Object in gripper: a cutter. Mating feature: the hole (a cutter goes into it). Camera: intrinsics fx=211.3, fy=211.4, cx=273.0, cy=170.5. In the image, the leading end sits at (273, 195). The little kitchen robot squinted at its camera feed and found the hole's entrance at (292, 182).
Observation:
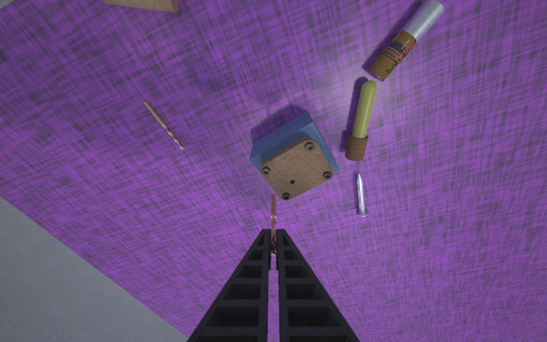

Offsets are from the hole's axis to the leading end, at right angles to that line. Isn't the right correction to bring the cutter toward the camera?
No
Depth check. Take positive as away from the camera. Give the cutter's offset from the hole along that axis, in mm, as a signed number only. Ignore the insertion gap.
-6
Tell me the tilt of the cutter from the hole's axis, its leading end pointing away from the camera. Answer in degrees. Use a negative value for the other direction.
2
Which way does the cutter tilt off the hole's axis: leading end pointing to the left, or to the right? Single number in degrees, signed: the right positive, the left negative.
0
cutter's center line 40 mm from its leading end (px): (273, 241)
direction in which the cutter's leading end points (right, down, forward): [0.00, -0.49, 0.87]
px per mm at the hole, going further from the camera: 1.1
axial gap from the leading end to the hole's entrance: 22 mm
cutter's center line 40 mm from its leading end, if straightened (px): (273, 242)
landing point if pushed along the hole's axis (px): (273, 177)
